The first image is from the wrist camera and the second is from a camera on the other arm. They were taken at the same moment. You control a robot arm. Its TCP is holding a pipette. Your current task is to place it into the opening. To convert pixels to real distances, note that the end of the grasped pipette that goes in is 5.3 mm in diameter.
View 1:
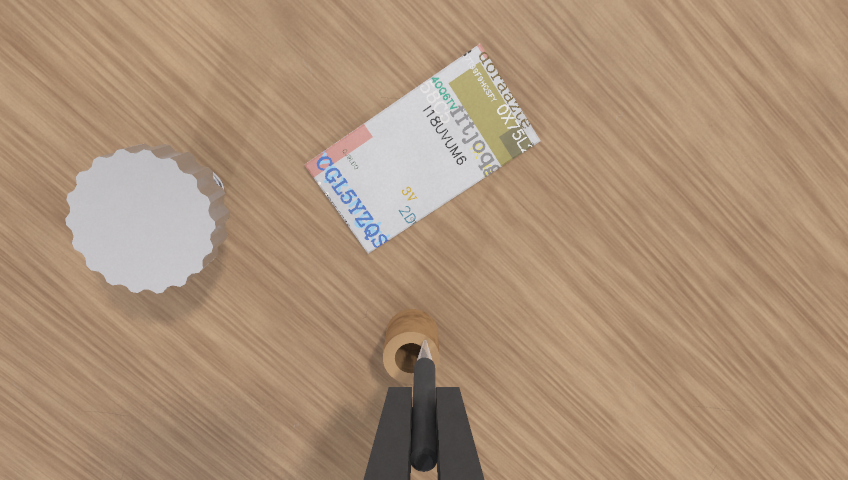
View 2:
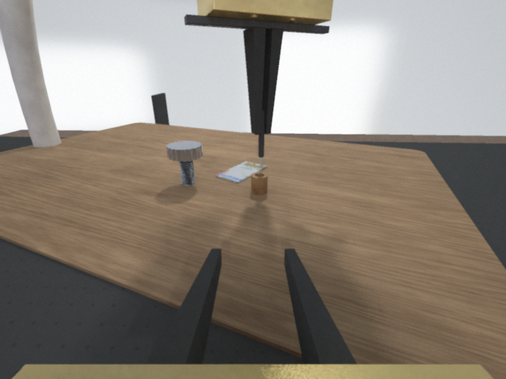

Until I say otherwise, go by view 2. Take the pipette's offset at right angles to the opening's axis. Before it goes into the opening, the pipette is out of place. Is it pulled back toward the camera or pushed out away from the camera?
Pushed out

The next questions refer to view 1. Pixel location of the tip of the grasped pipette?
(425, 341)

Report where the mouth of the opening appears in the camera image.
(411, 358)

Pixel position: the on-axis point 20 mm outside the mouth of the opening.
(409, 388)

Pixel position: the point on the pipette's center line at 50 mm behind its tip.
(424, 424)

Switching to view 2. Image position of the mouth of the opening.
(259, 175)

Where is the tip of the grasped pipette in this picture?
(261, 172)

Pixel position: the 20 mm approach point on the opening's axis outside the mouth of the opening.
(259, 157)

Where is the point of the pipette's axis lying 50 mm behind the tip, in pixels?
(261, 126)

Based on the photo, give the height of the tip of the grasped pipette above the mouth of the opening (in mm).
0.2 mm

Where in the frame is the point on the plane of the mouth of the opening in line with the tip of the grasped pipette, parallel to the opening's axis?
(261, 172)

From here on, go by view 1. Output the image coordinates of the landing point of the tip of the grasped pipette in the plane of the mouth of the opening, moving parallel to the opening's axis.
(425, 341)

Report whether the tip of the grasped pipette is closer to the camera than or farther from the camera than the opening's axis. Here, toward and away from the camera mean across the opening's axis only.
Closer
